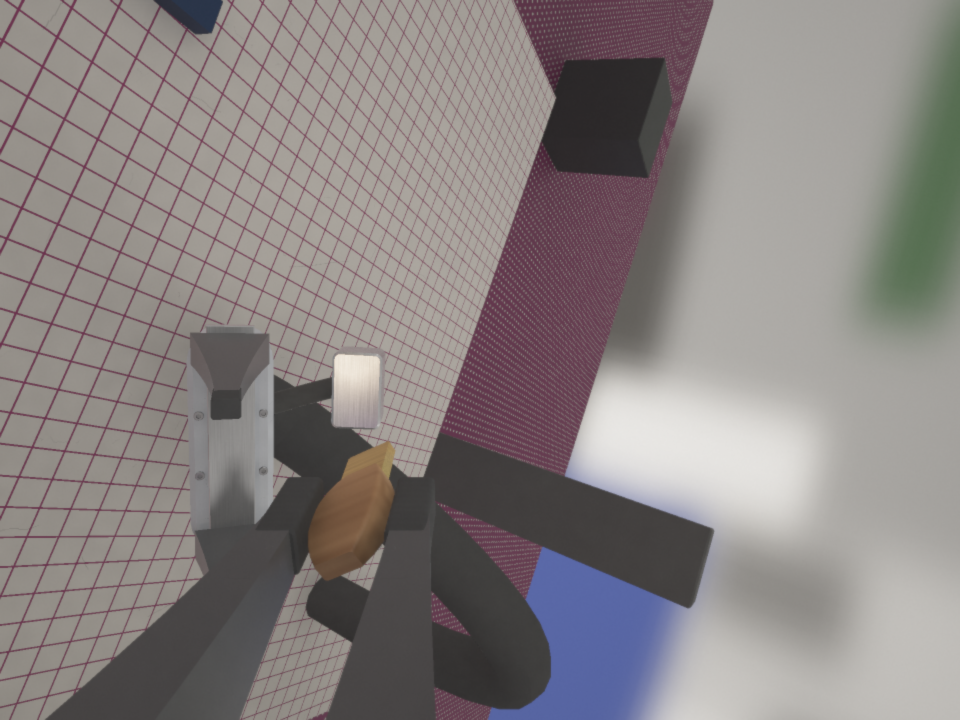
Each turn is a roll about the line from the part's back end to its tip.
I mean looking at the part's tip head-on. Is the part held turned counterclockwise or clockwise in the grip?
clockwise

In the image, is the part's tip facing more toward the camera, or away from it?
away

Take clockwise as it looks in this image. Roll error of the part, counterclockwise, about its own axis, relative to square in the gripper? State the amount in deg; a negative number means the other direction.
+27

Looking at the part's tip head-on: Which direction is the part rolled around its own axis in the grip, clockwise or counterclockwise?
clockwise
